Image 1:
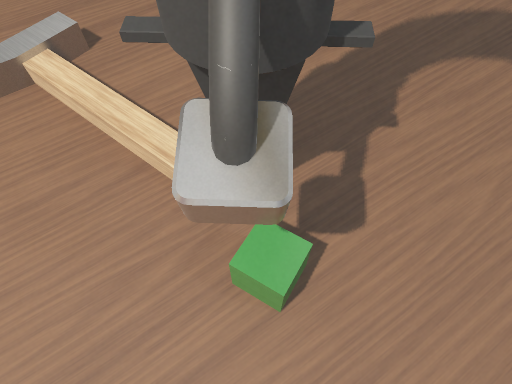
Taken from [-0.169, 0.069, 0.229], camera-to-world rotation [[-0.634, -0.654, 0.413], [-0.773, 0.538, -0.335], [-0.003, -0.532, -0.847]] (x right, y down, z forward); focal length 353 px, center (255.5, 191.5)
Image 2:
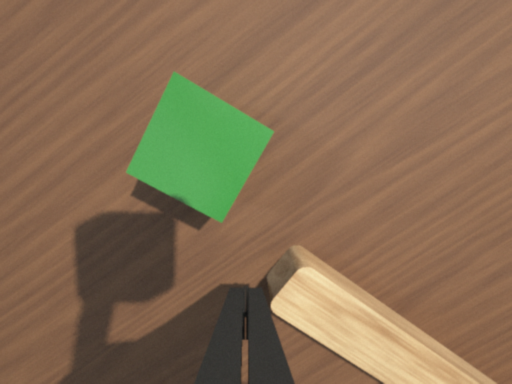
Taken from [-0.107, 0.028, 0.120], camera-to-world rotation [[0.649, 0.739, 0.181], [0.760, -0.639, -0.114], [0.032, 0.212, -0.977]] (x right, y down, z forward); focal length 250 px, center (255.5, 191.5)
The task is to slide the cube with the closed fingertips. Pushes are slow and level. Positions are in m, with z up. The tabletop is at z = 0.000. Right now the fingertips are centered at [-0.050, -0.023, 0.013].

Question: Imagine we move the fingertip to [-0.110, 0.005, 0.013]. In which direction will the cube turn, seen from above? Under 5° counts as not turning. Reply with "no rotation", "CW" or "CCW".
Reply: no rotation

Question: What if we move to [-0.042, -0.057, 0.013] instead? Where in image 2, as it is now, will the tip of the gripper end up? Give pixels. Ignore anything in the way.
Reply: [205, 349]
